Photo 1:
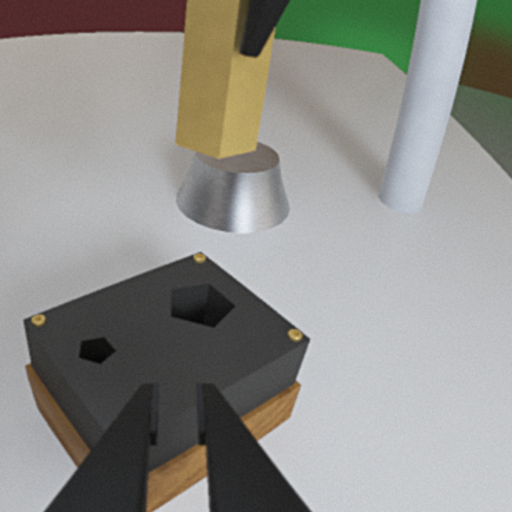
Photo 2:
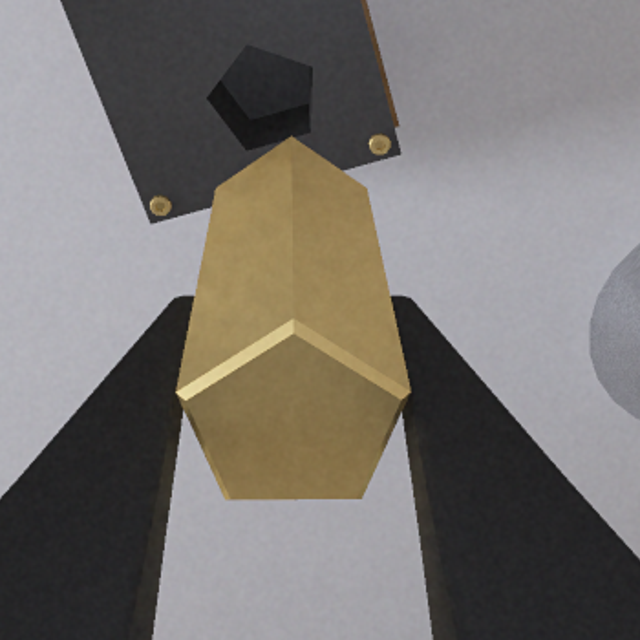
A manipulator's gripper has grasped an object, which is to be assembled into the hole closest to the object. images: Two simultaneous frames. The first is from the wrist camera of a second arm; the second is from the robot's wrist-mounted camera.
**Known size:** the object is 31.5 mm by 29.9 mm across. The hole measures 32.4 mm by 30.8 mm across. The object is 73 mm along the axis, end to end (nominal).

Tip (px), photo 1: (214, 144)
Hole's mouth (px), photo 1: (200, 304)
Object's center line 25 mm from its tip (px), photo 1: (221, 84)
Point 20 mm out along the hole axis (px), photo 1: (205, 269)
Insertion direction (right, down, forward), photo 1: [-0.08, 0.73, 0.68]
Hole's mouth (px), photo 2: (264, 99)
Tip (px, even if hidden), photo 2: (291, 208)
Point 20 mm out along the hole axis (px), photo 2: (262, 121)
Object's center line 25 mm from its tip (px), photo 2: (291, 263)
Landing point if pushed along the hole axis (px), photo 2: (290, 101)
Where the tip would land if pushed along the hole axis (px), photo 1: (195, 294)
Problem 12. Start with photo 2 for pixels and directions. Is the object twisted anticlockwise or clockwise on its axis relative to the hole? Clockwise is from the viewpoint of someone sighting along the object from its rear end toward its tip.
Clockwise
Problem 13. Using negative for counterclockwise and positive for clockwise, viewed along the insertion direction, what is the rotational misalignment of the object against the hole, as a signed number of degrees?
+17°
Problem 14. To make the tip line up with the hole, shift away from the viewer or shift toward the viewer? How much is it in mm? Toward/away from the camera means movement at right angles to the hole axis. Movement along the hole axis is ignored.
0 mm
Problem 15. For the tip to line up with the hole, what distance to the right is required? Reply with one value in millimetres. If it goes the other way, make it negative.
-8
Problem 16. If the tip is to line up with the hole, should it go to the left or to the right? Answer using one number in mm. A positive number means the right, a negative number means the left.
-8
